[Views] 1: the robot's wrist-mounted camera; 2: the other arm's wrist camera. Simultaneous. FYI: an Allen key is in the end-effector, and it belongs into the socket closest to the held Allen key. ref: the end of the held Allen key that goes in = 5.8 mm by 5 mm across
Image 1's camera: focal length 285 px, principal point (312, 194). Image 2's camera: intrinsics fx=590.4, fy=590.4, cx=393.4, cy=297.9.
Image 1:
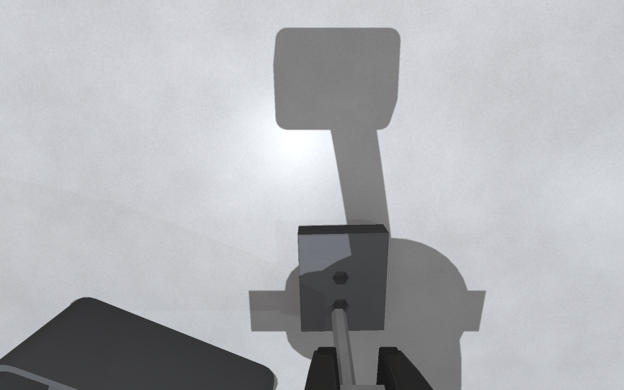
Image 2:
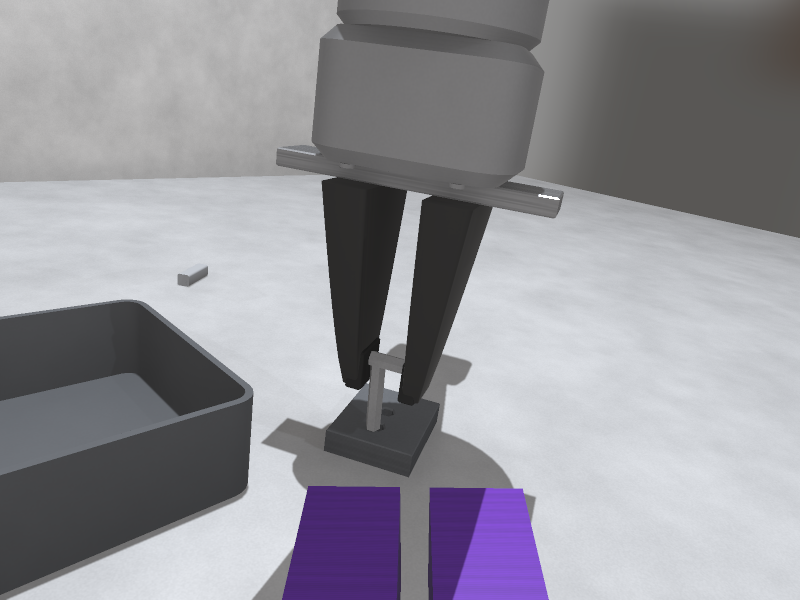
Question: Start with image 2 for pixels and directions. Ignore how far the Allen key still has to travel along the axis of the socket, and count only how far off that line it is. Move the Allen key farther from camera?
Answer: Yes
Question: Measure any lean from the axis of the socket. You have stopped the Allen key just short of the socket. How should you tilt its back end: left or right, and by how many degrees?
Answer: Right, 2°
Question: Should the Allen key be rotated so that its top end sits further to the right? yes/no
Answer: yes
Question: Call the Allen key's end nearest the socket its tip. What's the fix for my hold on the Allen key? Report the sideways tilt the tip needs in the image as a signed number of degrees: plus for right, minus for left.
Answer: -2°
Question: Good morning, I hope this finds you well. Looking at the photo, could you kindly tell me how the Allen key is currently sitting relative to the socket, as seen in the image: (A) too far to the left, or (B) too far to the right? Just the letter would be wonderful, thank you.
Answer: A
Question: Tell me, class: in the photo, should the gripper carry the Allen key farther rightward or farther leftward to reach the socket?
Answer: It should carry it farther rightward.
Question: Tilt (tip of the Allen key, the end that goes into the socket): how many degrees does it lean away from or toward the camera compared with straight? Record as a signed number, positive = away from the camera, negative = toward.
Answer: 9°
